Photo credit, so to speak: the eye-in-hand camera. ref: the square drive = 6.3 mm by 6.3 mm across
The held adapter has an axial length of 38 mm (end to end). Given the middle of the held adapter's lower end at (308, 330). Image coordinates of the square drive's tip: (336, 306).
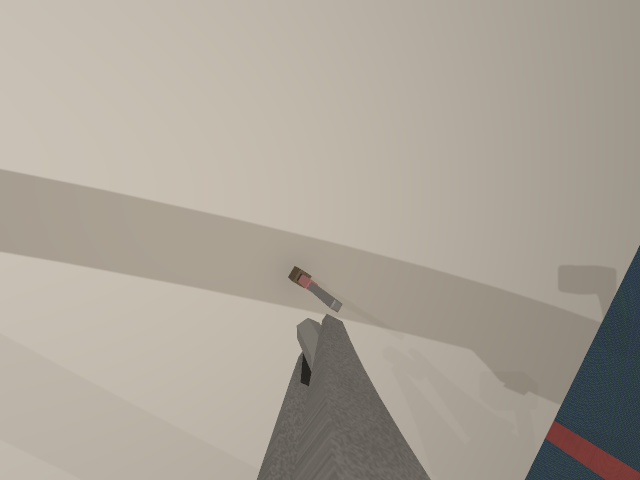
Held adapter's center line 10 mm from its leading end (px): (312, 337)
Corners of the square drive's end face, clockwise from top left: (335, 300), (342, 304), (338, 311), (331, 308)
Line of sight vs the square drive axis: 25°
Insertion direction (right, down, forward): [-0.28, -0.05, 0.96]
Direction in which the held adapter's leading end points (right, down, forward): [-0.25, -0.09, 0.96]
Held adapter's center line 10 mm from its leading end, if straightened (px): (312, 336)
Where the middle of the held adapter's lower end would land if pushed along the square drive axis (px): (306, 328)
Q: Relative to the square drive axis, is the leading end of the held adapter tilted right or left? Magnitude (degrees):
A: 2° right
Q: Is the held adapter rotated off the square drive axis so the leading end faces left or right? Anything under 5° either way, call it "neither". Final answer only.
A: neither
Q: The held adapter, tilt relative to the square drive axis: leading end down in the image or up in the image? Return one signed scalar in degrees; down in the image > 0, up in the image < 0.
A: -3
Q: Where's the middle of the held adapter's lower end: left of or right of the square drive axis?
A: Left
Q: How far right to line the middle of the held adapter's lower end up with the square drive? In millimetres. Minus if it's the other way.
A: 19.4
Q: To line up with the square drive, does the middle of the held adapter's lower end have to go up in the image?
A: Yes
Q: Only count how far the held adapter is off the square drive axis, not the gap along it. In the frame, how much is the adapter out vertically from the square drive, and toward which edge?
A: 11.8 mm, toward the bottom edge
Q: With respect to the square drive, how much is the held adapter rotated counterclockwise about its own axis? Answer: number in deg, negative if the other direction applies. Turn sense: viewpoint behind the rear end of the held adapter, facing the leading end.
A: 5
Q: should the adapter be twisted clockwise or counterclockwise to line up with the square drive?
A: clockwise
